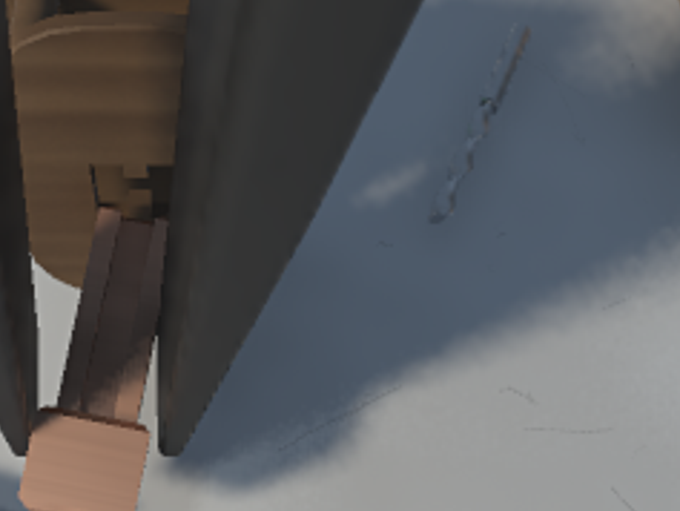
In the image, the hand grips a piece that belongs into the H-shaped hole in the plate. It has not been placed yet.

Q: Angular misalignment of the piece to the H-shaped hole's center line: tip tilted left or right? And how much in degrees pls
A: 7 deg right
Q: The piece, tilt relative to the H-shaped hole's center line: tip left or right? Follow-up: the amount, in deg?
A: 7 deg right
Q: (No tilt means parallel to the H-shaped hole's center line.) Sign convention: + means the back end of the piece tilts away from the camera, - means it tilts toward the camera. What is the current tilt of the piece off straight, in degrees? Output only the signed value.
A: +16
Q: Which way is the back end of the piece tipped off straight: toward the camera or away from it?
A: The back end is tipped away from the camera.
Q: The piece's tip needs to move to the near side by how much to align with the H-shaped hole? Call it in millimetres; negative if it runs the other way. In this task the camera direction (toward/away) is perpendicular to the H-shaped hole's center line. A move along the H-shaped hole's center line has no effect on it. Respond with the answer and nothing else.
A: 2.8
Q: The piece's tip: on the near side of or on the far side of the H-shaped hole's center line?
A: far side
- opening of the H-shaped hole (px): (137, 191)
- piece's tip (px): (139, 223)
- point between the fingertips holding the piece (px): (97, 396)
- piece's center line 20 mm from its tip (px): (107, 370)
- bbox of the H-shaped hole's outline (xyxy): [90, 164, 182, 218]
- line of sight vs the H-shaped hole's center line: 53 deg
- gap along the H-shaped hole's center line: 3.0 mm
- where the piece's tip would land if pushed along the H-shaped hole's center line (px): (140, 205)
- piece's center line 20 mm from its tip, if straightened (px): (128, 357)
